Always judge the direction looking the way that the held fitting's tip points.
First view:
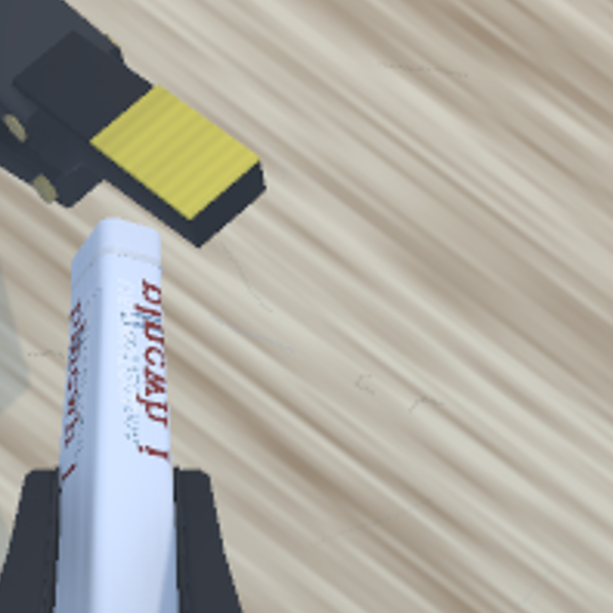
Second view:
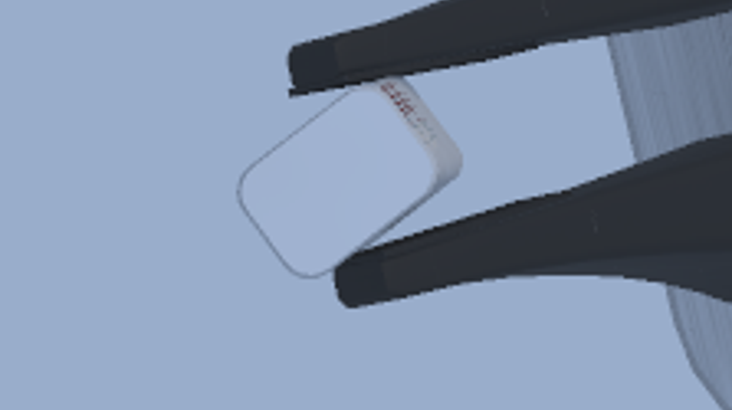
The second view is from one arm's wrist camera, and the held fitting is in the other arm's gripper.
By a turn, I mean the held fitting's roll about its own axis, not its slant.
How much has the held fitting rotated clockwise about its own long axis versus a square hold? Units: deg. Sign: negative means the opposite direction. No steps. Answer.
25
